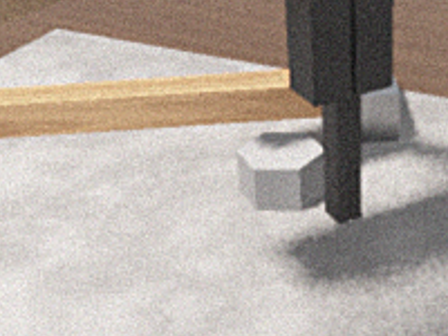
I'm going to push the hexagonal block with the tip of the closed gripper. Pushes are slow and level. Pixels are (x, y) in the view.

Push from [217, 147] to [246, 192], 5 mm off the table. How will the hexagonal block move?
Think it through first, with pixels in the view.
In the view, it goes mostly down.
The center of mass is at [281, 171]. Projected to the push's height, it's at [282, 182].
The push's line passes left of the center of mass.
Pushing down, left of the center of mass, turns it counterclockwise.
Answer: It slides, and turns counterclockwise by about 35° (seen from above).
